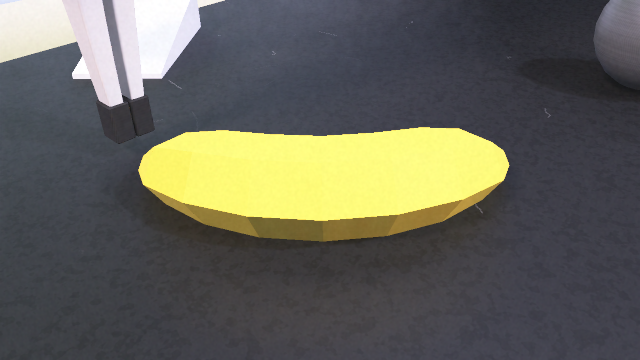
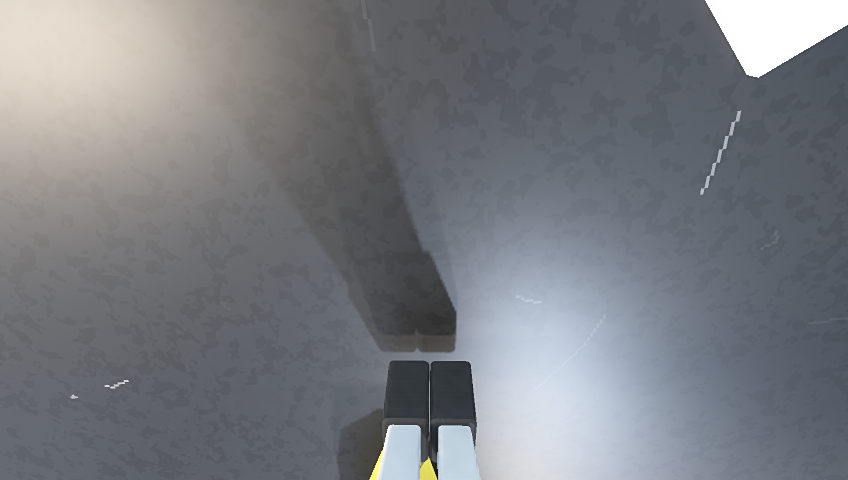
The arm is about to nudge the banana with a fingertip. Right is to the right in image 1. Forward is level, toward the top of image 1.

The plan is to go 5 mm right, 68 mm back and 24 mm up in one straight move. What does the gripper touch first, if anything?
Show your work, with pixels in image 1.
Path of the gripper's tip: (130, 132) to (59, 165)
Height above the table: 8 mm to 31 mm
Nothing is in the way.
Answer: Nothing
